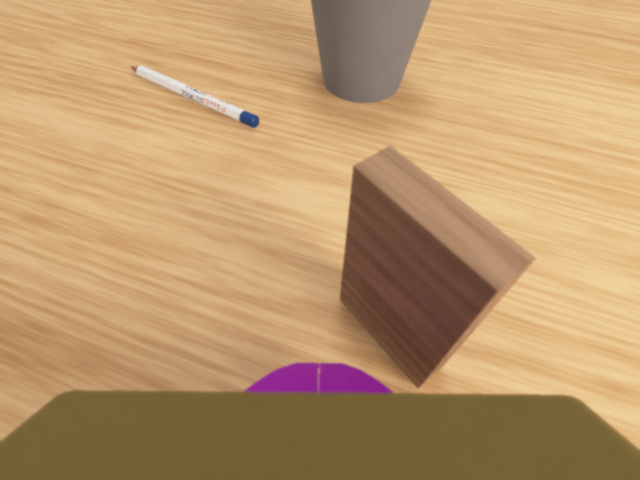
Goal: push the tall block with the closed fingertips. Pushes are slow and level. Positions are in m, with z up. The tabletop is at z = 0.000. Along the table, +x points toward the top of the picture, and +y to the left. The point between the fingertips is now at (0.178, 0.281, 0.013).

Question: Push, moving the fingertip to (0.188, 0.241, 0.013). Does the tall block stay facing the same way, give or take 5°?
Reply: No.

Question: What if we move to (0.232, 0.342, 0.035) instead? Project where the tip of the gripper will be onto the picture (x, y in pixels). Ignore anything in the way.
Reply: (164, 219)
